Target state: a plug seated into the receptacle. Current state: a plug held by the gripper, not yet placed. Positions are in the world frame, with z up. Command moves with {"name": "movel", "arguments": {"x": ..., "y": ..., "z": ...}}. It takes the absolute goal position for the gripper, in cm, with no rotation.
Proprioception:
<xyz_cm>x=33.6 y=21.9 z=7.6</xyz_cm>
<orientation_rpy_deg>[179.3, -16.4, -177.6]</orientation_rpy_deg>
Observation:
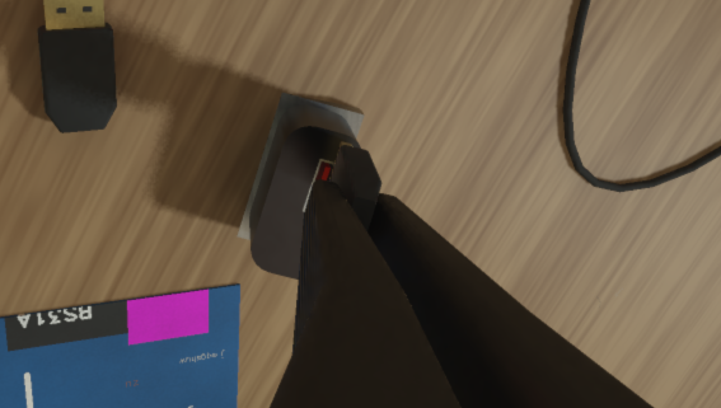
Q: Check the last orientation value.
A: [179.3, -16.4, -177.6]
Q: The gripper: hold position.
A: {"name": "movel", "arguments": {"x": 33.6, "y": 21.9, "z": 7.6}}
